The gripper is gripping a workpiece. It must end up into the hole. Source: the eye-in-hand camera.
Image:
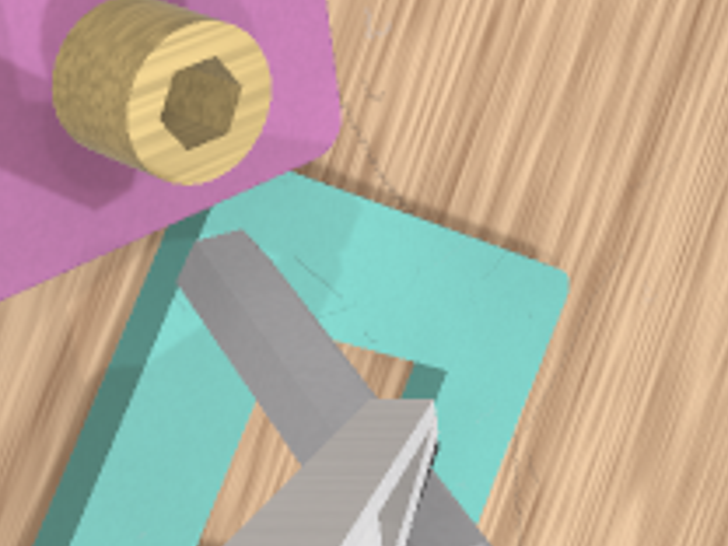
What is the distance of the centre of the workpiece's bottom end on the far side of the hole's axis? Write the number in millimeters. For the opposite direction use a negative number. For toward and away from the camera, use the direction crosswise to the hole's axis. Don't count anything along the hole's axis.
6.8

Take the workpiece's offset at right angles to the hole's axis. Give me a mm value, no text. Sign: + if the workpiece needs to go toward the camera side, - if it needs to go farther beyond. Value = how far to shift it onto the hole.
6.8

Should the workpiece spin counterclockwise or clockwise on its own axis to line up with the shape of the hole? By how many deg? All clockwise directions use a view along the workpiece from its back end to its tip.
Counterclockwise, 0.5°

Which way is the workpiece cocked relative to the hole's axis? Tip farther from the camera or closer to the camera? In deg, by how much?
Farther, 12.8°

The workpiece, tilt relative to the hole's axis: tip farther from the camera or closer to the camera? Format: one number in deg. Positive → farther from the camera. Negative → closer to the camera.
12.8
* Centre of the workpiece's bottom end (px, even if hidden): [221, 267]
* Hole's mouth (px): [201, 103]
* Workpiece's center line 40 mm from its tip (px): [390, 499]
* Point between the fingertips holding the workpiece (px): [413, 490]
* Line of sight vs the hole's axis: 39.7°
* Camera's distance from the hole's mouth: 19.0 cm
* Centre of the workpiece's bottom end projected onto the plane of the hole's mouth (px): [195, 255]
